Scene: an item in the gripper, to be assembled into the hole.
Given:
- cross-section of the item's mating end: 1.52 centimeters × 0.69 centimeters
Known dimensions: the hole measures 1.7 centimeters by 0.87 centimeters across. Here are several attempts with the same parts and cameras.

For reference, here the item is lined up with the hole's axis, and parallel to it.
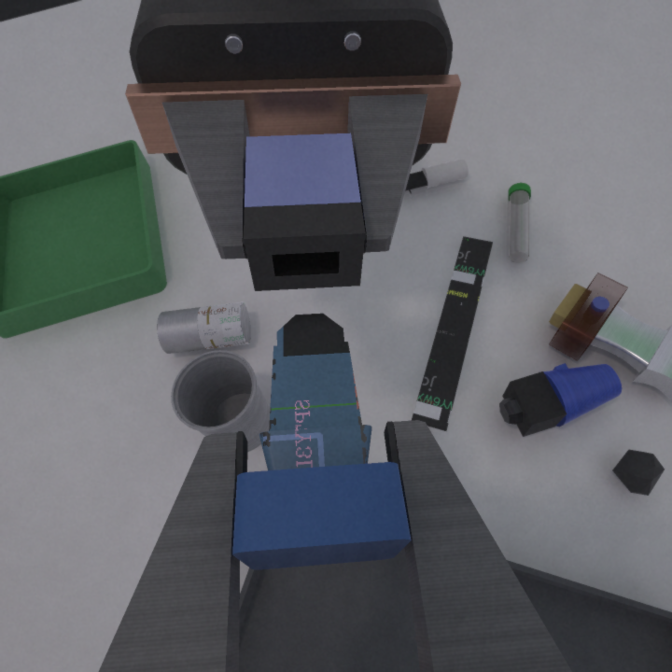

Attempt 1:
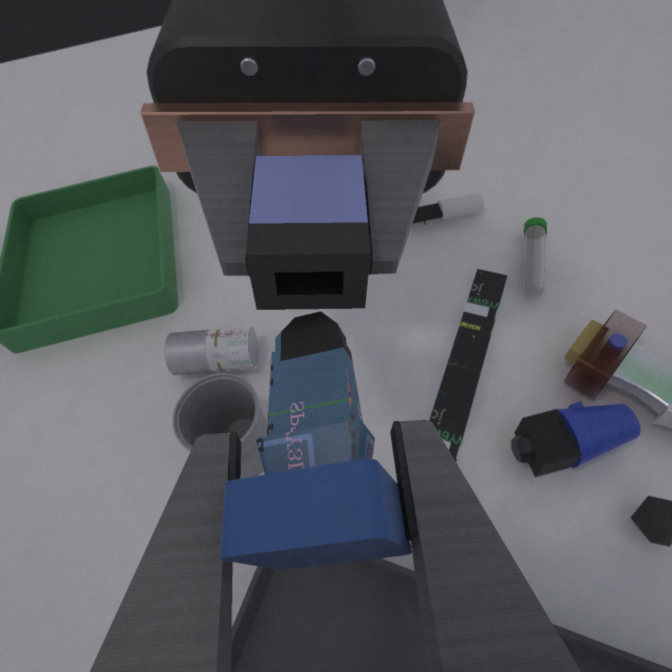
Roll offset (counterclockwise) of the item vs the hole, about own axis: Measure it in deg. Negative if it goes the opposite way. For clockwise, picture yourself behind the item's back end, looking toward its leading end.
18
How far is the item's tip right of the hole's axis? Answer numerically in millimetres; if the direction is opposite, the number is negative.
0.1
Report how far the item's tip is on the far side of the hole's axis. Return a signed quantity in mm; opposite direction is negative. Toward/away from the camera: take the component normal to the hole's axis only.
0.8
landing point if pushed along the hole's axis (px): [309, 285]

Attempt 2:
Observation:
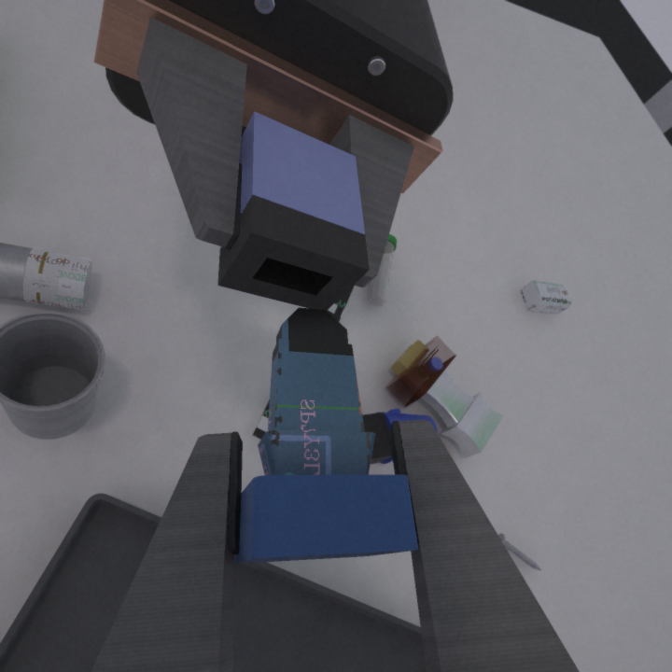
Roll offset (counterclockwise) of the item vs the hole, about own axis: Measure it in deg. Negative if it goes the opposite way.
14
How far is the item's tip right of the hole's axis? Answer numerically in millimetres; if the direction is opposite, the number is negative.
3.8
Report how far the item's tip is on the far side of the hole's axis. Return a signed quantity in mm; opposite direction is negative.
4.3
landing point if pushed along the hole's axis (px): [309, 287]

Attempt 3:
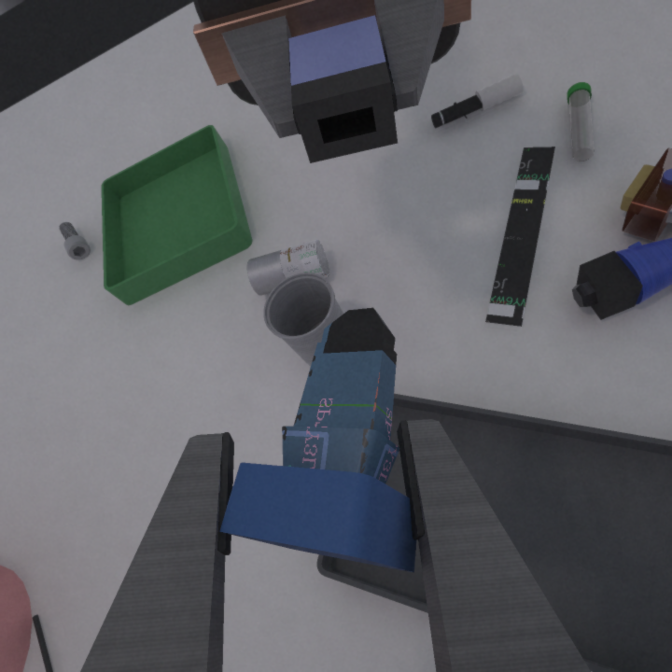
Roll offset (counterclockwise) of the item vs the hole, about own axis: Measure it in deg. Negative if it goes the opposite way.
16
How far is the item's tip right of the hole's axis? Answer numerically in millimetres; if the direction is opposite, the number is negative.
-2.3
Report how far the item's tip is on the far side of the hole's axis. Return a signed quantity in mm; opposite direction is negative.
1.2
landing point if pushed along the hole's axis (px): [340, 130]

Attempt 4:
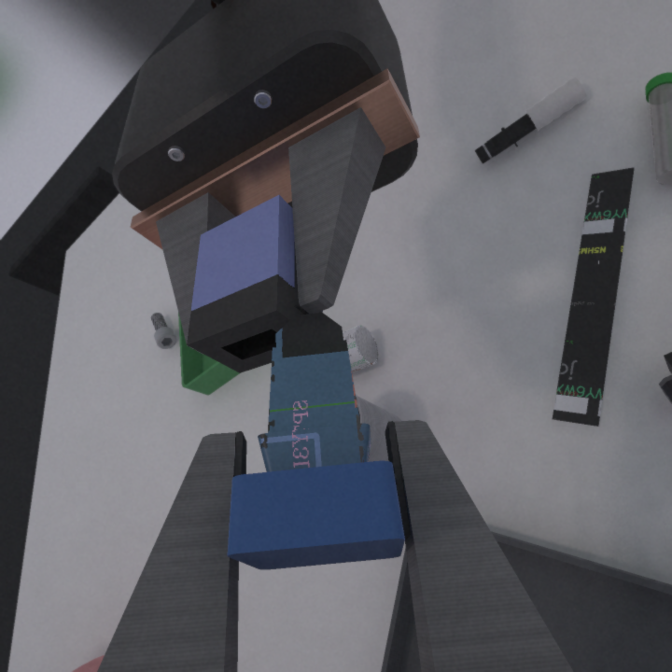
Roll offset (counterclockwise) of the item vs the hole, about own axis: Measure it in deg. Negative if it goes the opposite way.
-26
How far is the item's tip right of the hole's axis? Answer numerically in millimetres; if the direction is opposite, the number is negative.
13.3
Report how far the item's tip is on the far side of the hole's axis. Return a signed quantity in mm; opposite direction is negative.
-14.8
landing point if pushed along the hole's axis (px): [309, 316]
